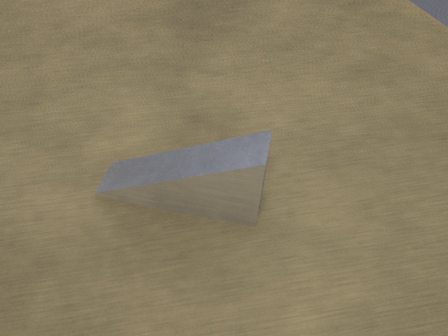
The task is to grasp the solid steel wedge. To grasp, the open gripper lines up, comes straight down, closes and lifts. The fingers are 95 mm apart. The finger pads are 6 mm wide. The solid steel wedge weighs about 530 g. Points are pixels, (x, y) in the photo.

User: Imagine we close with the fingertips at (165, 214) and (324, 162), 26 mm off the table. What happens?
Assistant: It slips out as the fingers close.
